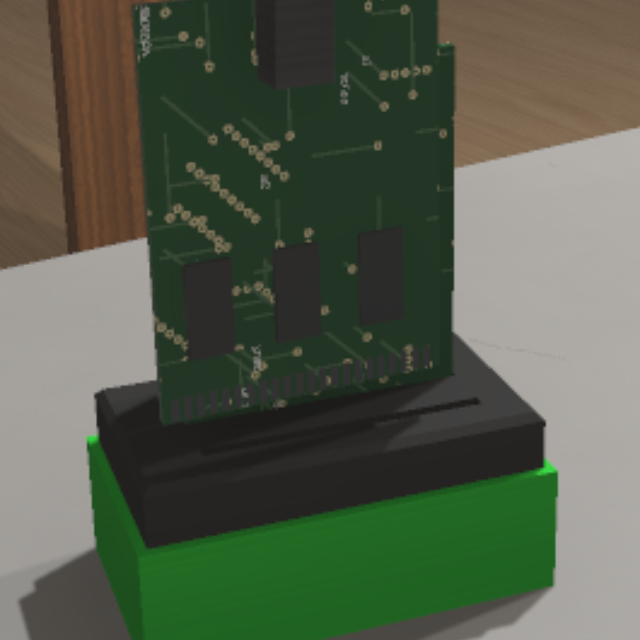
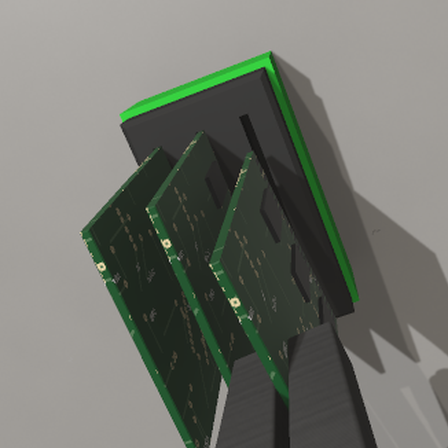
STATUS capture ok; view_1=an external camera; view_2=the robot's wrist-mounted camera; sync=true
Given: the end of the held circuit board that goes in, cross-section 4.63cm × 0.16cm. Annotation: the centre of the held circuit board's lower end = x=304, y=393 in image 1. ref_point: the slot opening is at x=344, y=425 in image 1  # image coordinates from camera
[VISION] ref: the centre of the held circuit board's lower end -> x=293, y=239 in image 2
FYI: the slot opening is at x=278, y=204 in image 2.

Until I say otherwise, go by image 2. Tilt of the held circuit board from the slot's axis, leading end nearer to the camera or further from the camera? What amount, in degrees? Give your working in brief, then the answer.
If it were straight, the held circuit board would be seen about 21° from end-on
It's seen about 21° from end-on
Its rear end leans 21 - 21 = 0°
So: 0 degrees
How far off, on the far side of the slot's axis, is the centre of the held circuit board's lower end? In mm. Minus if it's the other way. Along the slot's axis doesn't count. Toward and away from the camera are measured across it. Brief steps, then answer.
Image 2: leading end at x=293, y=239, slot at x=278, y=204
Image 1: leading end at x=304, y=393, slot at x=344, y=425
Let g be the gap along the axis, d the offset away from image 2's camera, and s the offset to the right in image 2
s ≈ 3.6 mm
In image 2 it looks 7.9 mm out along the axis: 0.31 g + 0.95 d - 0.04 s = 7.9
In image 1 it looks 5.1 mm out along the axis: 0.88 g + 0.01 d - 0.47 s = 5.1
Solving: g = 7.7 mm, d = 6.0 mm
So: 6.0
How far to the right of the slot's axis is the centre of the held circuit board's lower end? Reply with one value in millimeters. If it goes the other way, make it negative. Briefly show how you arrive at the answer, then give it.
Leading end at x=293, y=239, slot at x=278, y=204
Gap along the axis ≈ 7.6 mm
Pushed straight in, it lands at x=293, y=228
Its miss has a component of 14.7 px to the right
Scale that way ≈ 4.08 px/mm
Offset = 14.7 / 4.08 = 3.6 mm
So: 3.6
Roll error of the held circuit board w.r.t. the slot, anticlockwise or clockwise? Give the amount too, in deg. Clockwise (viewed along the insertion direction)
5 degrees anticlockwise
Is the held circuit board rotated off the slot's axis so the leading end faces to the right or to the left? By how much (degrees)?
1 degree right
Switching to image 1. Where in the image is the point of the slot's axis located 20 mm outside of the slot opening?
x=342, y=309
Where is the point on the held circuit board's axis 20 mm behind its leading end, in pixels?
x=300, y=272
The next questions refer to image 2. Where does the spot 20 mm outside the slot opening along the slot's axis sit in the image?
x=277, y=233
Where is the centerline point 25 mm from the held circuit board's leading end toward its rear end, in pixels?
x=292, y=285
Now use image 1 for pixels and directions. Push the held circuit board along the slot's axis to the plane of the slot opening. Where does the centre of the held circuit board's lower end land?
x=305, y=437
